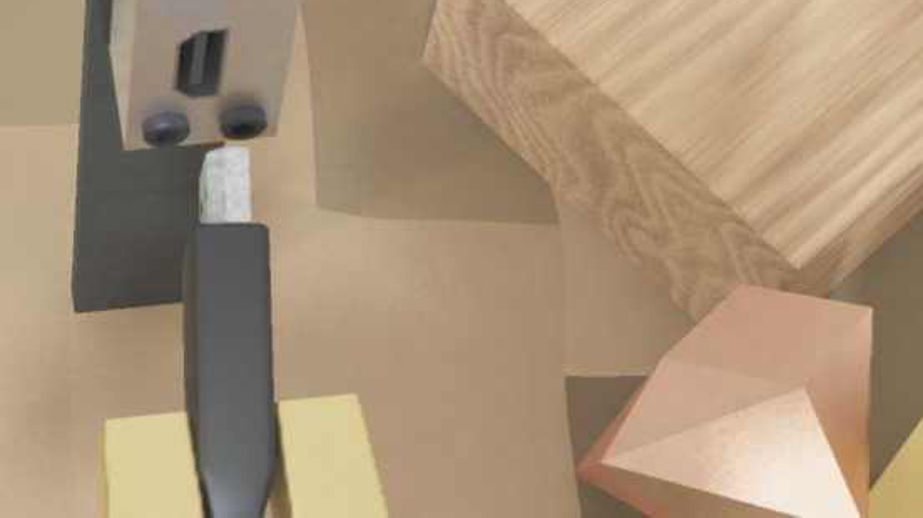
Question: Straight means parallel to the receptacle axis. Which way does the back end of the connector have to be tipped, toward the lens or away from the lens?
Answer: Toward the lens
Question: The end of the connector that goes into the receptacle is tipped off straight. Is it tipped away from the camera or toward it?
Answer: toward
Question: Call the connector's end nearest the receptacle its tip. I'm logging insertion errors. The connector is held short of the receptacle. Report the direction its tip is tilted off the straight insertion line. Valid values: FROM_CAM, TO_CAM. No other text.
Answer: TO_CAM
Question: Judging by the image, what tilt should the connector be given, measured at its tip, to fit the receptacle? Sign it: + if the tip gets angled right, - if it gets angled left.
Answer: -8°
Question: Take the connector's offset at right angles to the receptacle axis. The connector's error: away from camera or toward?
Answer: Away from the camera.
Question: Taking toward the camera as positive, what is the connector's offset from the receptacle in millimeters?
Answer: -0.8 mm
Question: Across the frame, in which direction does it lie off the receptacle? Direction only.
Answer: right
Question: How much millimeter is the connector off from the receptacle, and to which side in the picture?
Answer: 0.7 mm to the right
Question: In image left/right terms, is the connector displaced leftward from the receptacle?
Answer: No
